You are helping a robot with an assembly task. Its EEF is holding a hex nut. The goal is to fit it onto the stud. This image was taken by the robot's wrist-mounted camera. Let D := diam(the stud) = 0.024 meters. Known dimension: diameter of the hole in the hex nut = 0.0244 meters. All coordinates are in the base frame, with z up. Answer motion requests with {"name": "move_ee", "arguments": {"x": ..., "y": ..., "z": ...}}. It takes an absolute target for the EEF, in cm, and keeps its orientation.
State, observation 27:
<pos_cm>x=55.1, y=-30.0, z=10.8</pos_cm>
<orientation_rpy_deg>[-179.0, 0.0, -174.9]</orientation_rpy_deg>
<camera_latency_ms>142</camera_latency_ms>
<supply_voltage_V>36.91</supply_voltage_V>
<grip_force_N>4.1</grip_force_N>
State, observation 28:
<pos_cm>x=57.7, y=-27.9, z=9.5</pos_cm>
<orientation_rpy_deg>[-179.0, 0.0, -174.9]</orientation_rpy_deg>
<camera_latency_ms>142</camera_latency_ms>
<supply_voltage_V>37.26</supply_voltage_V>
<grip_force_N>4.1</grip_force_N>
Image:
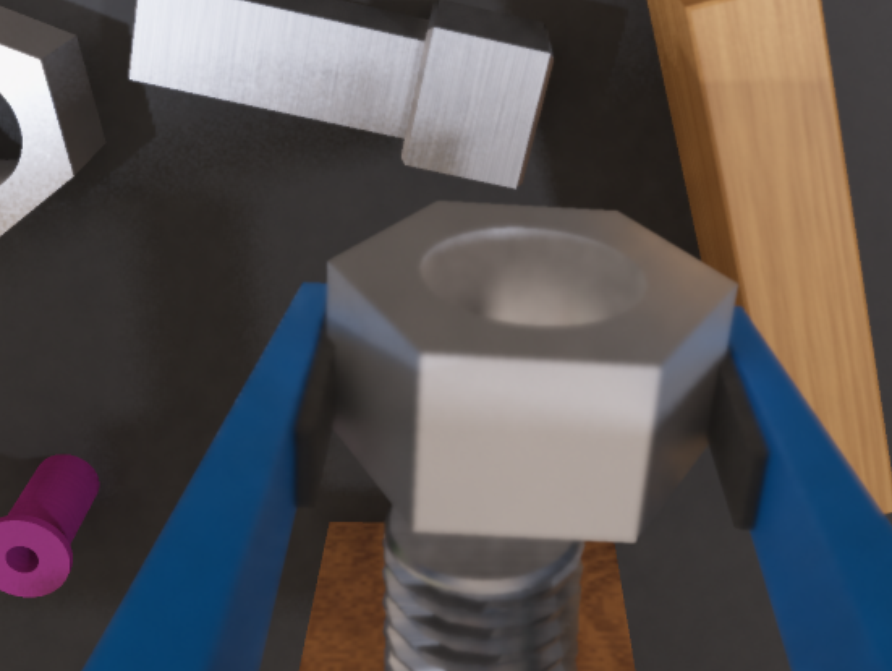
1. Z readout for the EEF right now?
9.5 cm
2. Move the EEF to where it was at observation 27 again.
{"name": "move_ee", "arguments": {"x": 55.1, "y": -30.0, "z": 10.8}}
